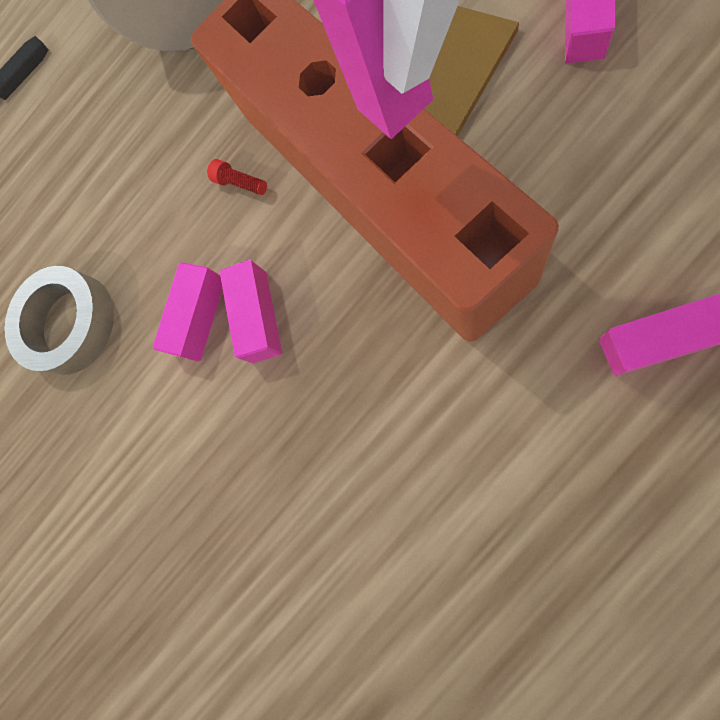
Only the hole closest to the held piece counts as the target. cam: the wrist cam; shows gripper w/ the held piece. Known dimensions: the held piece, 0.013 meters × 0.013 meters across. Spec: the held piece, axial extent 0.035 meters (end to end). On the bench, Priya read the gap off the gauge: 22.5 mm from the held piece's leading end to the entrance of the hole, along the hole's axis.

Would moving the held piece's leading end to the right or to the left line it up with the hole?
left
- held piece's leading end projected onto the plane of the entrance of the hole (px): (409, 161)
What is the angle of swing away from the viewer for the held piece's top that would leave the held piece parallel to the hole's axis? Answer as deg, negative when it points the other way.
-3
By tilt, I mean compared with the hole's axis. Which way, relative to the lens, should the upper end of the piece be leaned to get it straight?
Toward the lens
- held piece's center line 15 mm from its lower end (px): (379, 54)
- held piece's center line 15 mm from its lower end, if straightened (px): (382, 56)
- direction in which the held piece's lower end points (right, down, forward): [0.29, 0.21, 0.94]
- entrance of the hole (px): (396, 150)
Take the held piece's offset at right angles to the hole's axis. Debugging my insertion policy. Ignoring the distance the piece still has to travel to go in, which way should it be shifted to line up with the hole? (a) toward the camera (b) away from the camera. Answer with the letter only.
b
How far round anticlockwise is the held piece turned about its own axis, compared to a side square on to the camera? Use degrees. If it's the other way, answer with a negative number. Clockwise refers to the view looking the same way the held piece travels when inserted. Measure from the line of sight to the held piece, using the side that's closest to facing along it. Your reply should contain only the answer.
26
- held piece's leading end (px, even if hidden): (395, 106)
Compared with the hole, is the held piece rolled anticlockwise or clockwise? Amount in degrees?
1° clockwise
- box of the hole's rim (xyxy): [364, 119, 430, 181]
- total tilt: 3°
